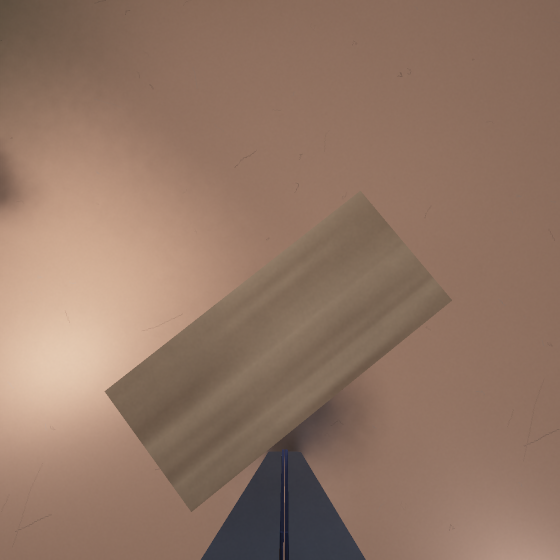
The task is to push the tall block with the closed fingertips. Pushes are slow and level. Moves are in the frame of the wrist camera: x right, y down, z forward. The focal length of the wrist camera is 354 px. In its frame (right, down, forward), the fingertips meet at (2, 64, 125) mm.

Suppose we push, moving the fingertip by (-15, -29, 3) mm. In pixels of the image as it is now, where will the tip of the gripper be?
(244, 377)

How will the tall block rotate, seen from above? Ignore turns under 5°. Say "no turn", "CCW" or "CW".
CW

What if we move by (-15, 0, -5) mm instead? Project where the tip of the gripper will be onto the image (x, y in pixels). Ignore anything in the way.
(241, 467)
